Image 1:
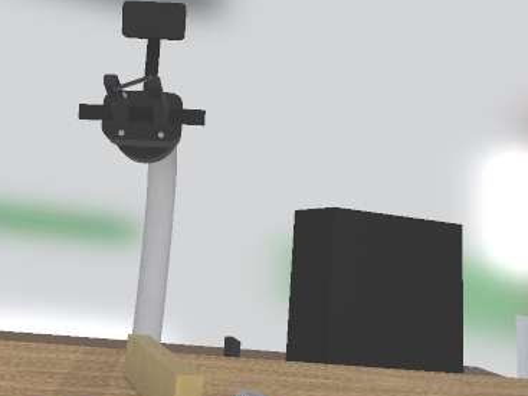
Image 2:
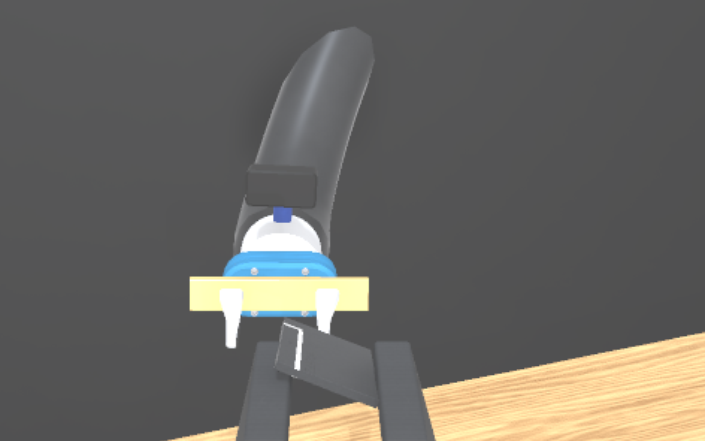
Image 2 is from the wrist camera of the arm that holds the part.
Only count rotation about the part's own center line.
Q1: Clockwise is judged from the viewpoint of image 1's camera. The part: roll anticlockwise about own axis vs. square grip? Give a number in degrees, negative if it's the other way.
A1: +21
